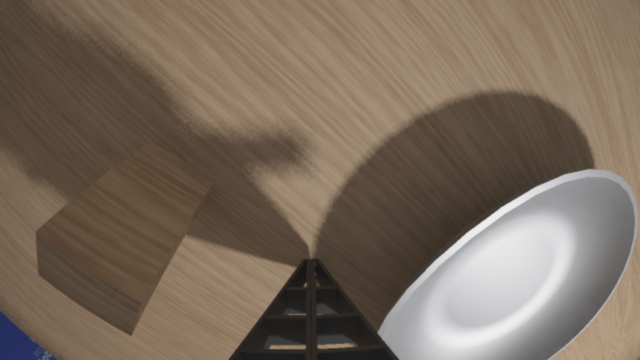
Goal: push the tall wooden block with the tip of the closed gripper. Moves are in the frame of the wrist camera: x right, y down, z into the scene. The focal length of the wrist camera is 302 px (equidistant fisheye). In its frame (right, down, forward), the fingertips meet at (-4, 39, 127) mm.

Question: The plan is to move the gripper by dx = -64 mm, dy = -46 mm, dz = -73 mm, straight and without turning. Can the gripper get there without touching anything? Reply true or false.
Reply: false

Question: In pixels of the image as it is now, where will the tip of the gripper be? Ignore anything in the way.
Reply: (50, 150)

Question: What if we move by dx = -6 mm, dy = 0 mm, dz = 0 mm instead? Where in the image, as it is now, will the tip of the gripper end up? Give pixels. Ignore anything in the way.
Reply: (297, 269)

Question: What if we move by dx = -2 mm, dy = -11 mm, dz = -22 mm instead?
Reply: (303, 257)
